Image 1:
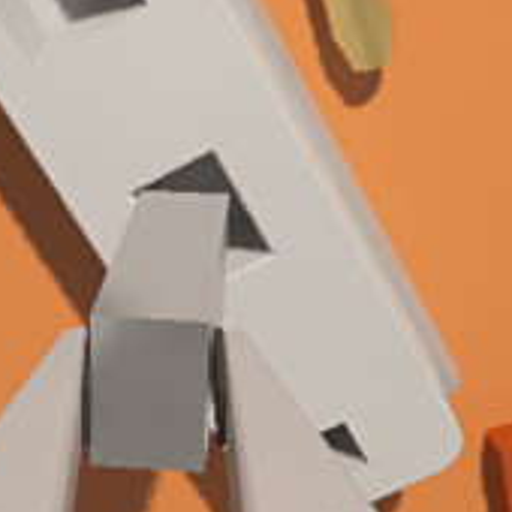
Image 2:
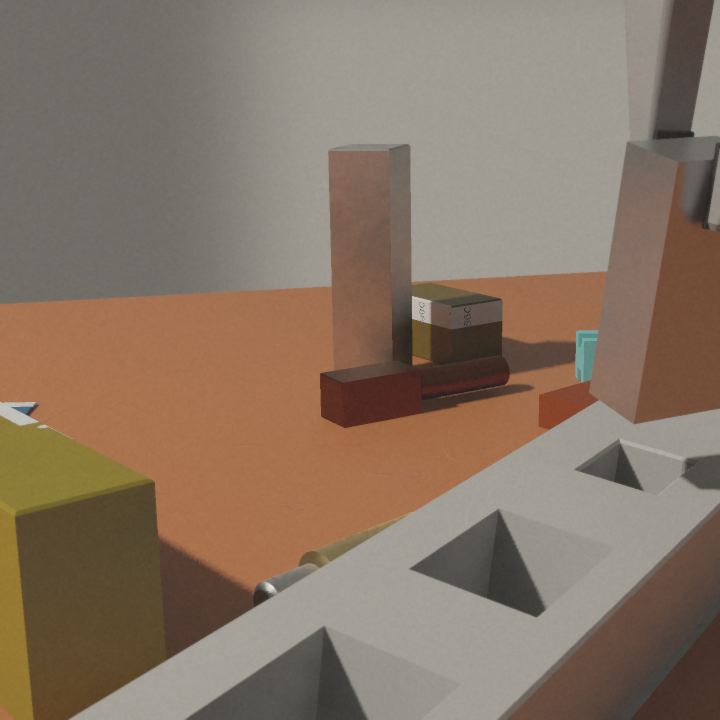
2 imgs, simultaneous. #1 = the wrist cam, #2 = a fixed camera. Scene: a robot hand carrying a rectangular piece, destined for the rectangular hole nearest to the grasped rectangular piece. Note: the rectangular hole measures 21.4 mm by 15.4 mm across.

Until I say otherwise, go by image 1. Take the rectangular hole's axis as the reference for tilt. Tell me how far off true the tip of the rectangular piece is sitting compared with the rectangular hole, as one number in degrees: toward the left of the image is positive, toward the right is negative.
-4.8°
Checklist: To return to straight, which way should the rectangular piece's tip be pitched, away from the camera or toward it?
The tip should be pitched 4.3° toward the camera.
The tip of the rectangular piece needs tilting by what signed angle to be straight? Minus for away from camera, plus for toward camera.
+4.3°
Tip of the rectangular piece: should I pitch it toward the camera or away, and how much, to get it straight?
Toward, 4.3°
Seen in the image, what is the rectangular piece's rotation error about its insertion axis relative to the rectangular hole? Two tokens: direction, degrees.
clockwise 30.5
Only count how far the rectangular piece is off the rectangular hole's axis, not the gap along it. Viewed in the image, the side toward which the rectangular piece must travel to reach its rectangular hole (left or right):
Right
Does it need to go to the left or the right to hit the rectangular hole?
right
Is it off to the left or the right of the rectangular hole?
left
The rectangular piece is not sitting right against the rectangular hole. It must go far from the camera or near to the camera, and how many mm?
Far from the camera, by 1.8 mm.
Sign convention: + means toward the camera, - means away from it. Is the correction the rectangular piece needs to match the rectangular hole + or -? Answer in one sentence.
The correction is -.
